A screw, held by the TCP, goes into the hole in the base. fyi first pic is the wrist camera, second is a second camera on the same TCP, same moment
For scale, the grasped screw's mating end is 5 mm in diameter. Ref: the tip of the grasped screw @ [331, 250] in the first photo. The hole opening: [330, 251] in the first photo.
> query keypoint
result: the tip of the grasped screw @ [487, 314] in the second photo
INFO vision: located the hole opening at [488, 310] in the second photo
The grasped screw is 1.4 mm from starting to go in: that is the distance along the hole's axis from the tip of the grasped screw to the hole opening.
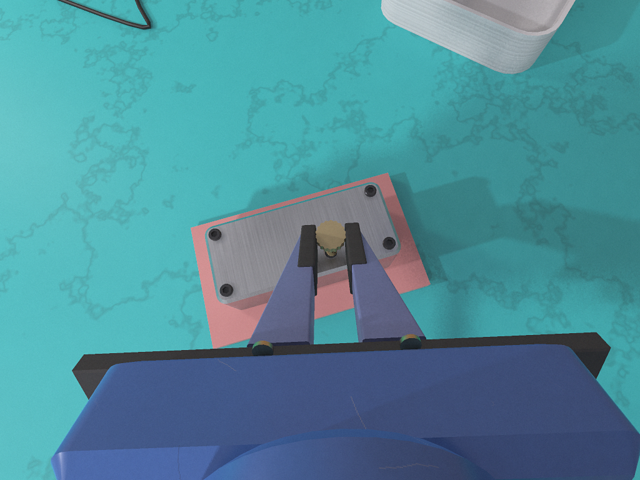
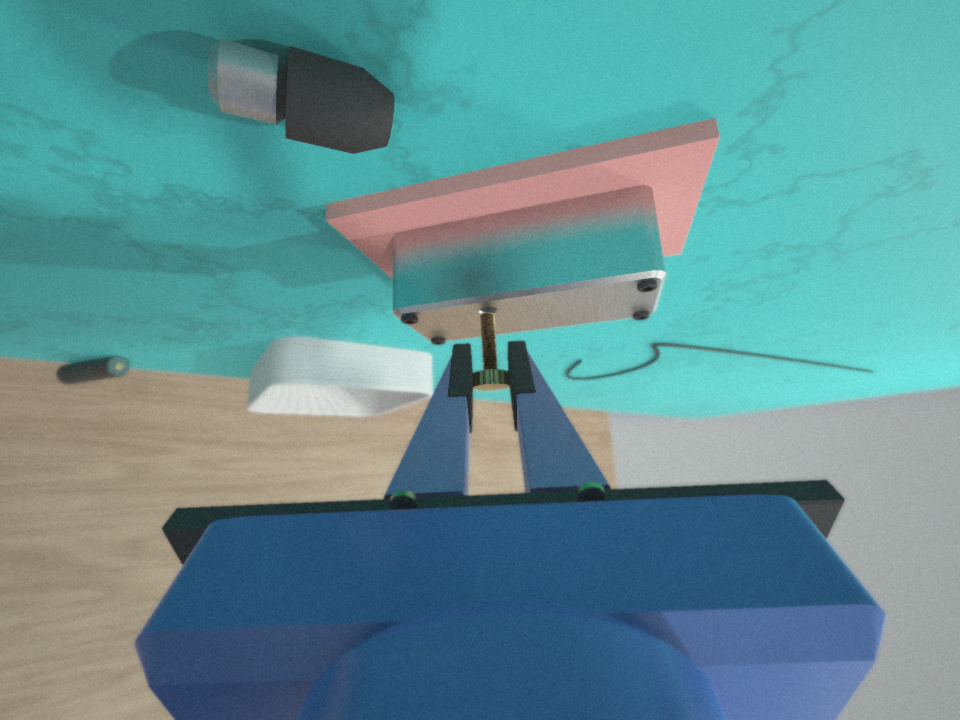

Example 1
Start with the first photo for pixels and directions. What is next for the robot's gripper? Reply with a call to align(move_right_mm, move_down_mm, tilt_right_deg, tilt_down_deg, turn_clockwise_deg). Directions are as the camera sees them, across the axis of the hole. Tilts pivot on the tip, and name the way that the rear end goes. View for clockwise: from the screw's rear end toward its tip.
align(-0.4, 0.0, 0, 0, 0)
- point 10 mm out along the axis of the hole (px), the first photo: [330, 245]
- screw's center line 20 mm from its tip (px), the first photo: [330, 238]
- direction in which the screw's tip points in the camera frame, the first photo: [0.04, 0.29, 0.96]
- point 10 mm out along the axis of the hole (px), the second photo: [489, 339]
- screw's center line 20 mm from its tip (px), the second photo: [490, 373]
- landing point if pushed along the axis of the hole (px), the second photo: [487, 310]
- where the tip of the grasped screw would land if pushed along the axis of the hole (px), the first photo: [331, 251]
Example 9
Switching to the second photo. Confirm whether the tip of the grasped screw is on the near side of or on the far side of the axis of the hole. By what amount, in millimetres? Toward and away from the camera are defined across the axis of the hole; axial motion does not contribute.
0.0 mm
